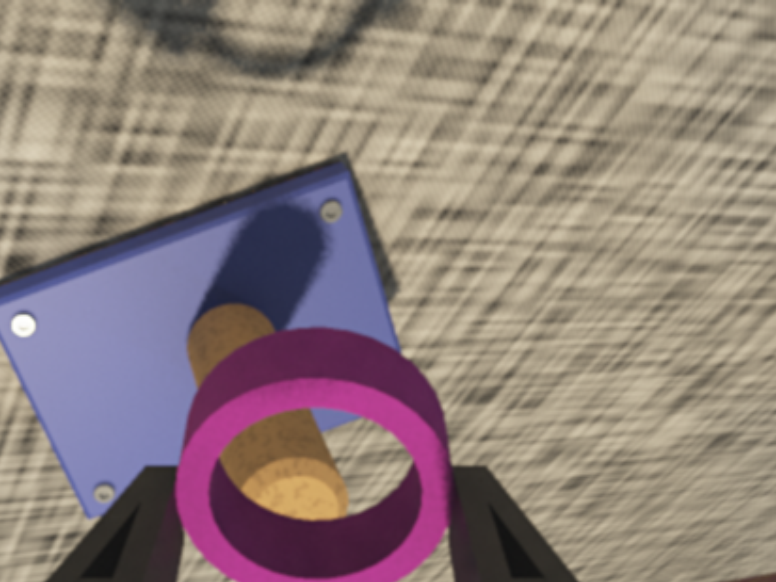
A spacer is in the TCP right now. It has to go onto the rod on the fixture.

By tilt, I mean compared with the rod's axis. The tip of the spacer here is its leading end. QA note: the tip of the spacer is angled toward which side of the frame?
Right
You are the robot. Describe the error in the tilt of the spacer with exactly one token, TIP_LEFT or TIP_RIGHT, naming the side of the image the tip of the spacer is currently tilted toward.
TIP_RIGHT
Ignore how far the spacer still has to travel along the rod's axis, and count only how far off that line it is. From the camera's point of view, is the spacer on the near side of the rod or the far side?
The near side.
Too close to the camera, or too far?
Too close.
